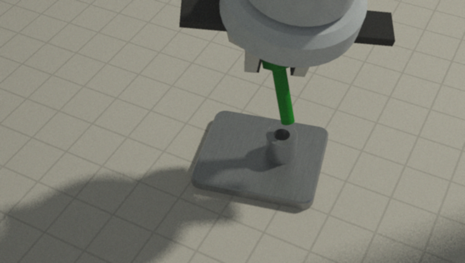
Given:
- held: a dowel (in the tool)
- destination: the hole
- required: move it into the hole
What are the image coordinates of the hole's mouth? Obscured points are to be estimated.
[281, 134]
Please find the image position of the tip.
[287, 121]
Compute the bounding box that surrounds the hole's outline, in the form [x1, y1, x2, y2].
[273, 128, 290, 140]
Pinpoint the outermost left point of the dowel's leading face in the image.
[281, 122]
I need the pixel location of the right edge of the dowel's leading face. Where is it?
[294, 121]
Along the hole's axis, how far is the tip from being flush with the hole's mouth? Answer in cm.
1.0 cm
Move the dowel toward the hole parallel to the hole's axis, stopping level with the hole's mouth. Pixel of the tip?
[287, 132]
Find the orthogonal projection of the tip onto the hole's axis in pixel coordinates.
[282, 124]
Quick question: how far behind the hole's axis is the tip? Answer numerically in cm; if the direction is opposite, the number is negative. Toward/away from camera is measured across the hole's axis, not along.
0.2
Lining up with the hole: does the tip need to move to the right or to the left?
Left
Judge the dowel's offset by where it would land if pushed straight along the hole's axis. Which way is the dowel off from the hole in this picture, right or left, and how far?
Right, 4 mm
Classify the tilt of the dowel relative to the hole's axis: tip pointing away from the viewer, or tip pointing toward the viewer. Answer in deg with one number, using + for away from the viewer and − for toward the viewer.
-16
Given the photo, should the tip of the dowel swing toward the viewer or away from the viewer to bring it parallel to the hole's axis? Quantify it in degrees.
Away, 16 degrees
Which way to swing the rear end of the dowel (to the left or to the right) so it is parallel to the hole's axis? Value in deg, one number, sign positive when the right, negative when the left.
11
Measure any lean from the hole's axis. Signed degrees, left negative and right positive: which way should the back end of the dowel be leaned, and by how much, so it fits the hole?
+11°
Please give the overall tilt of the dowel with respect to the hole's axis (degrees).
19 degrees
